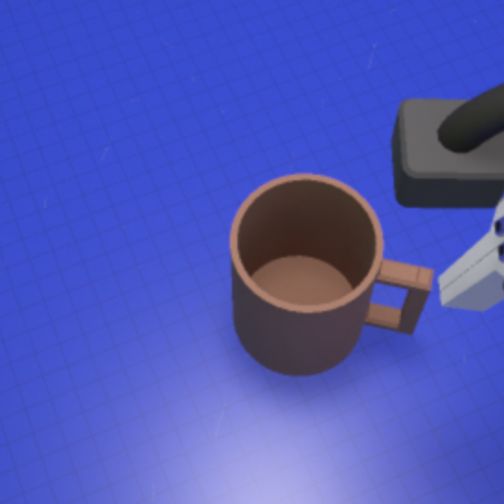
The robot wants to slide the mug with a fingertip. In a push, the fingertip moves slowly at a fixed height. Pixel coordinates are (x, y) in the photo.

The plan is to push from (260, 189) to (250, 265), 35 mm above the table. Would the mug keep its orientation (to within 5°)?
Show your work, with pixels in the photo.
In the photo, it goes mostly down.
The center of mass is at (312, 286). Projected to the push's height, it's at (311, 292).
The push's line passes left of the center of mass.
Pushing down, left of the center of mass, turns it counterclockwise.
Answer: No.
